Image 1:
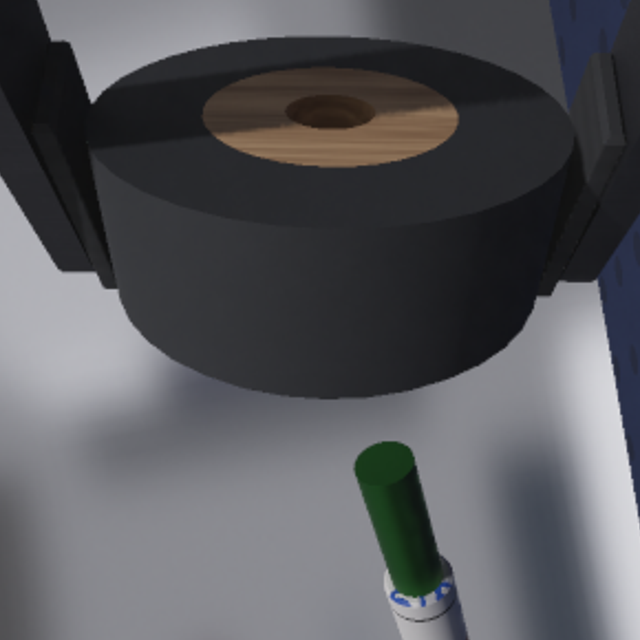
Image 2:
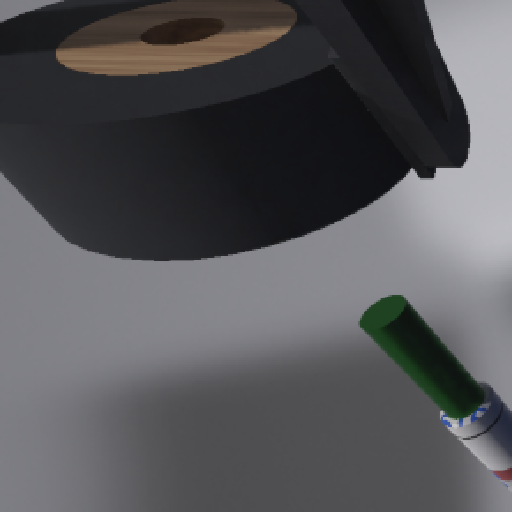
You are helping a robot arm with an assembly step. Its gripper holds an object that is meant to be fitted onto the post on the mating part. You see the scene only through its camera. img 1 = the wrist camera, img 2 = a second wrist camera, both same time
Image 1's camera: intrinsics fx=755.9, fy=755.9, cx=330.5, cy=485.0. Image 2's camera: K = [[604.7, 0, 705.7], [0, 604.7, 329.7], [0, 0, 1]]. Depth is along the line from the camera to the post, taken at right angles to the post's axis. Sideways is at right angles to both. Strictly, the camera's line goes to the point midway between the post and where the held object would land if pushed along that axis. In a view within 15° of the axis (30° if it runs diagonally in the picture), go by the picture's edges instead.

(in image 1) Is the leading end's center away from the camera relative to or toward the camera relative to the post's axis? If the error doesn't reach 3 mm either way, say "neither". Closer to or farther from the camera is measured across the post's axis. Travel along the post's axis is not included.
neither
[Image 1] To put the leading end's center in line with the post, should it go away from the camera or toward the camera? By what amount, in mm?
2 mm toward
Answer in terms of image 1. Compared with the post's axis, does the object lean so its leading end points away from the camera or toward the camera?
Away
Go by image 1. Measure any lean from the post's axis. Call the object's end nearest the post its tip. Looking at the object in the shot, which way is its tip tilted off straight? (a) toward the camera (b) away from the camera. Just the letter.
b
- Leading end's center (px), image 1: (327, 272)
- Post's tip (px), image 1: (383, 462)
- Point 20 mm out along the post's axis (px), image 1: (348, 344)
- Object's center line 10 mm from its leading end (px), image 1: (329, 183)
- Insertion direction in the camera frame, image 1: [0.25, 0.67, 0.70]
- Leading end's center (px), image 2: (258, 159)
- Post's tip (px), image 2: (382, 312)
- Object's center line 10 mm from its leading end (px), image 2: (217, 88)
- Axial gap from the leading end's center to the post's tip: 28 mm
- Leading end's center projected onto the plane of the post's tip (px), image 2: (386, 302)
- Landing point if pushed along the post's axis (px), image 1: (381, 451)
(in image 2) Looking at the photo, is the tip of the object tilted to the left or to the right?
To the left.
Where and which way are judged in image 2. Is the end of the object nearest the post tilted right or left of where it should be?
left
